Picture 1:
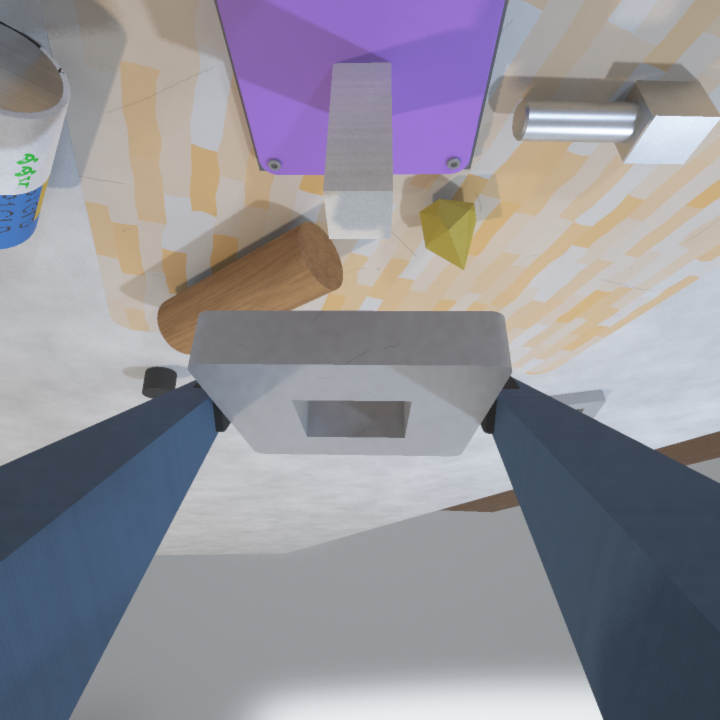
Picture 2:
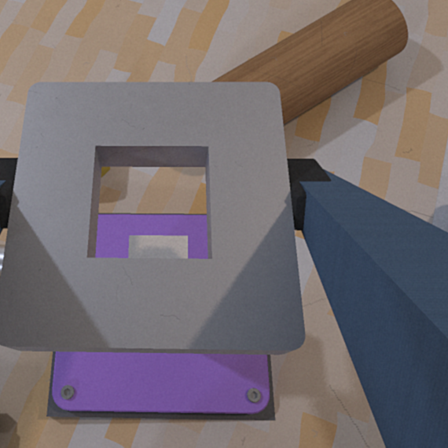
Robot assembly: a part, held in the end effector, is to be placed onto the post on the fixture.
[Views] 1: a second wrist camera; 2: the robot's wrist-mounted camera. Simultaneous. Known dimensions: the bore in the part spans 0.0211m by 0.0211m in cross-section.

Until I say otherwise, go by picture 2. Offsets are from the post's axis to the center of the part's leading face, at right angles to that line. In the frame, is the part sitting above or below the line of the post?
Below
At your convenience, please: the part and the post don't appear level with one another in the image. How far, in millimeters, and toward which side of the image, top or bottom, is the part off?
Toward the bottom, 1.0 mm
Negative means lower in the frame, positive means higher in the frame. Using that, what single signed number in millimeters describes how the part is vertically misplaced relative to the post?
-1.0 mm
